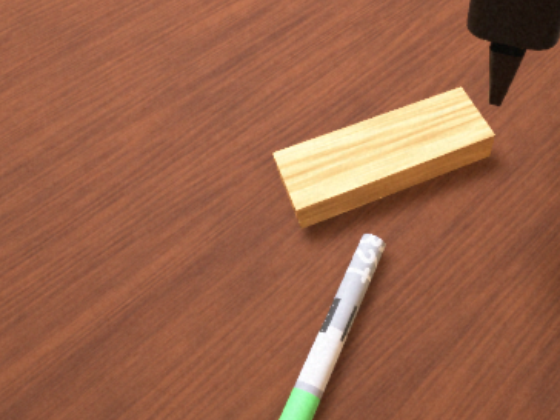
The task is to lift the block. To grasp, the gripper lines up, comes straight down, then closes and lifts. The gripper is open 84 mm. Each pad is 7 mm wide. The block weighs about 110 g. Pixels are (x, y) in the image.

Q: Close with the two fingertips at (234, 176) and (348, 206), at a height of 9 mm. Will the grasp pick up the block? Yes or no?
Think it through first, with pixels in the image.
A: Way in: a finger hits the block at (349, 190).
Answer: No
